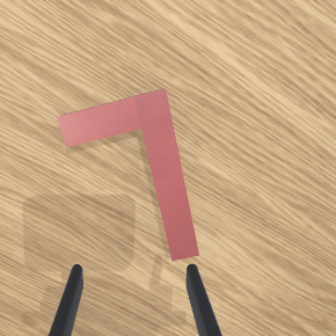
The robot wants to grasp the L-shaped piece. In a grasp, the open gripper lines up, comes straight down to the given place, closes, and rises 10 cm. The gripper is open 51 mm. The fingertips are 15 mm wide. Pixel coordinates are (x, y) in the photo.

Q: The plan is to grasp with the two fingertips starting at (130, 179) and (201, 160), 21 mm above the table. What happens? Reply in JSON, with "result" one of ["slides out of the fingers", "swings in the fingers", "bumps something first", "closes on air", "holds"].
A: {"result": "holds"}
